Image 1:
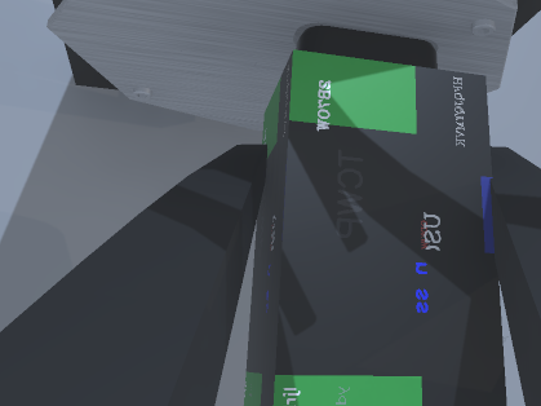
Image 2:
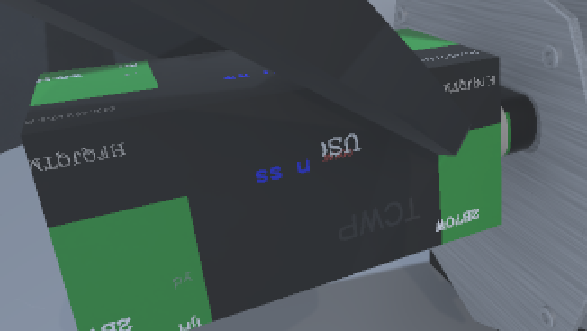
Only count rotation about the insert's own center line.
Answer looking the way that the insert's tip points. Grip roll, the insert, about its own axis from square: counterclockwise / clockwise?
clockwise
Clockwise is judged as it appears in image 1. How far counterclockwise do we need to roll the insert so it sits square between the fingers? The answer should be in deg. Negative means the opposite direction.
17.1
